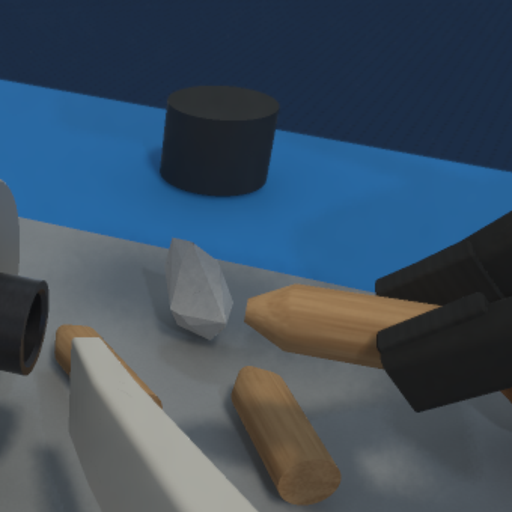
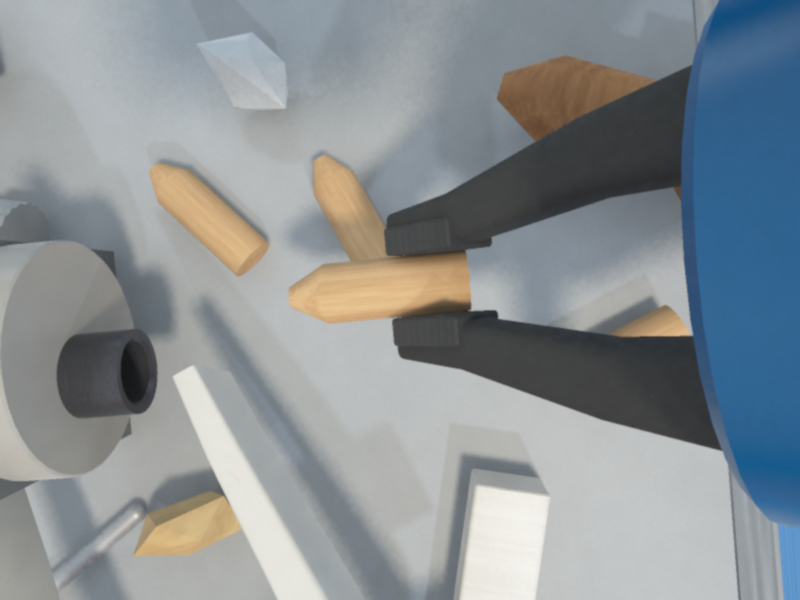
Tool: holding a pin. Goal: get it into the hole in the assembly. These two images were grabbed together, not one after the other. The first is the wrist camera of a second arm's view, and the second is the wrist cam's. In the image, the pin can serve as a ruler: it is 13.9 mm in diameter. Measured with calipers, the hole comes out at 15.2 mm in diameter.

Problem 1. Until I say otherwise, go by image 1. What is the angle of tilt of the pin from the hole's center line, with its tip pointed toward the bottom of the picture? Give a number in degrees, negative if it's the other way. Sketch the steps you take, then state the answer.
Tip at (246, 310)
20 mm back along its center line: (353, 328)
If it were straight, that would be at (353, 329)
The difference has a component of 1.2 px toward the top of the picture
At about 5.07 px/mm, that's 1.2 / 5.07 = 0.2 mm
Its back end leans asin(0.2 / 20) = 1° that way, so its tip points toward the bottom of the picture
Final answer: 1
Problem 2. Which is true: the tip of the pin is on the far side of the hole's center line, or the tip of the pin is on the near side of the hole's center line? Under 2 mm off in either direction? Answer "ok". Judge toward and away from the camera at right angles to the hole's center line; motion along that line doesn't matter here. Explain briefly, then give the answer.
Image 1: tip at (246, 310), hole at (35, 328)
Image 2: tip at (291, 297), hole at (138, 371)
Let g be the gap along the axis, d the offset away from image 1's camera, and s the offset downward in image 1
s ≈ -11.9 mm
In image 1 it looks 41.4 mm out along the axis: 0.97 g + 0.23 d + 0.01 s = 41.4
In image 2 it looks -14.1 mm across the axis (down is positive): -0.89 d + 0.45 s = -14.1
Solving: g = 40.5 mm, d = 9.8 mm
Final answer: Far side
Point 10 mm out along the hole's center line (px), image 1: (81, 337)
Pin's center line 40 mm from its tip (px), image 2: (463, 280)
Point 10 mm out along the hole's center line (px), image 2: (178, 367)
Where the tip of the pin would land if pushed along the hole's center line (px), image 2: (122, 312)
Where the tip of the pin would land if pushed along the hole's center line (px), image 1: (55, 276)
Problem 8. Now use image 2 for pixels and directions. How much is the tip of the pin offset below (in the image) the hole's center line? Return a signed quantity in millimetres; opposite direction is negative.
-14.4
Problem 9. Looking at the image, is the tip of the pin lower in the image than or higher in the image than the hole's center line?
Higher
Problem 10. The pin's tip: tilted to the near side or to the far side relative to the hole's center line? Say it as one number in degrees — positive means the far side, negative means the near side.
0
